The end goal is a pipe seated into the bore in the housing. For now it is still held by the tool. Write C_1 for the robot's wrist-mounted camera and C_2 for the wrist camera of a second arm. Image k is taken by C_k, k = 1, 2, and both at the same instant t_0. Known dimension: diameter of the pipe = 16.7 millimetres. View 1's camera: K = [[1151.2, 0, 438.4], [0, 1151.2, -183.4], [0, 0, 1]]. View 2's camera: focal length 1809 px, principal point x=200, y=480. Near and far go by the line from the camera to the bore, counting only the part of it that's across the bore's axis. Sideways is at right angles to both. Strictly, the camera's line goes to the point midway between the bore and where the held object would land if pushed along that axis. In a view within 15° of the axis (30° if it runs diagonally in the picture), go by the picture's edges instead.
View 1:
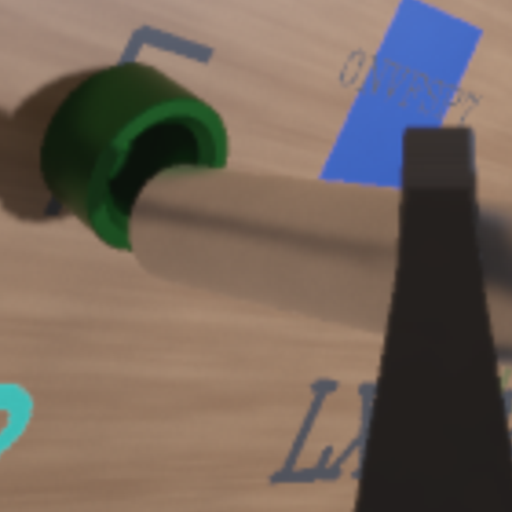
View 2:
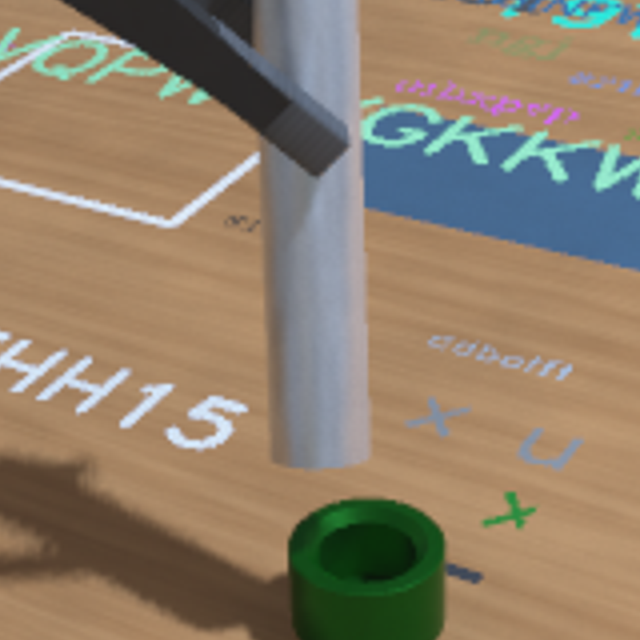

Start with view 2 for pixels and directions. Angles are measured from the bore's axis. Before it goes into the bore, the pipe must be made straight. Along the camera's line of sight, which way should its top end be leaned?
Toward the camera
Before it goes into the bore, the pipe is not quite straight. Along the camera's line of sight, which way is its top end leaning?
Away from the camera
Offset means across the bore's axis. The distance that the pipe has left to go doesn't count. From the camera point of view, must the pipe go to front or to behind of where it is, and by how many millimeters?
To front, 2.7 mm
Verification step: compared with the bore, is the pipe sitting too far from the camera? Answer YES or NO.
YES
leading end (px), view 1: x=179, y=222
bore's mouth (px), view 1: x=162, y=175
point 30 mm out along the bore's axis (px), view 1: x=272, y=262
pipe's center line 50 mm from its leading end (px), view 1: x=396, y=261
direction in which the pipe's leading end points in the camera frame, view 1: [-0.68, 0.16, 0.71]
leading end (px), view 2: x=320, y=457
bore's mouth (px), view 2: x=366, y=543
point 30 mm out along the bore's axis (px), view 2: x=362, y=396
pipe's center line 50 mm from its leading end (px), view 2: x=309, y=152
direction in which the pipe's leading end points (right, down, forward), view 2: [0.05, 0.97, 0.24]
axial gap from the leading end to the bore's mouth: 16.5 mm
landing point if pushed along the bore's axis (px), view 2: x=323, y=534
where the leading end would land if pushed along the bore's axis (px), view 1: x=123, y=175
